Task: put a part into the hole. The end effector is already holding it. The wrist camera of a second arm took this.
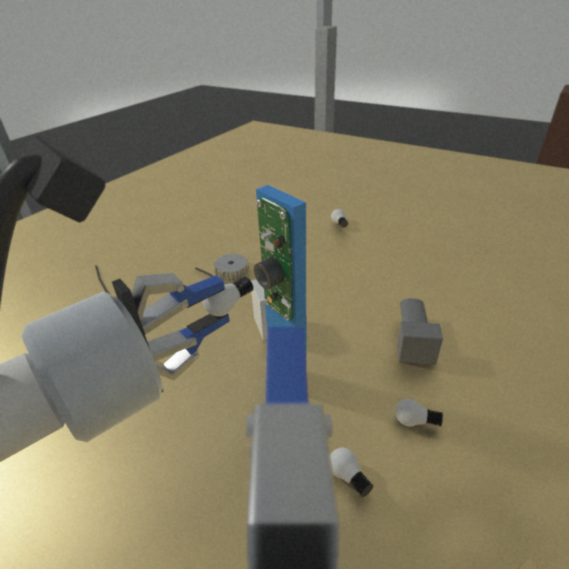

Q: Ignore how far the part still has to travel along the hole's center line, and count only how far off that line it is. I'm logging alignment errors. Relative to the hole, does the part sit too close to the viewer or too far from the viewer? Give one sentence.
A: It sits too close to the viewer.

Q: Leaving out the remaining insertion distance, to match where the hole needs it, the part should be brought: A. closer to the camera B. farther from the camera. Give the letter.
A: B

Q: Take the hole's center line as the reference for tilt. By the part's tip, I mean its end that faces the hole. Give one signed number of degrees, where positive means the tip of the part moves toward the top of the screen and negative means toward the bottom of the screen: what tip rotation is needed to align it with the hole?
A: -2
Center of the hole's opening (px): (261, 276)
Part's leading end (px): (248, 283)
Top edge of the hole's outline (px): (257, 268)
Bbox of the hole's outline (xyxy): [256, 268, 267, 284]
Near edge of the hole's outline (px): (265, 274)
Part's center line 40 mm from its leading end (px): (207, 306)
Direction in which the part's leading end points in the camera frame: [0.77, -0.44, 0.46]
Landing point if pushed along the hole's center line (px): (263, 276)
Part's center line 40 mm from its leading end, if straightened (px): (206, 305)
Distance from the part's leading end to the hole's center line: 3.9 mm
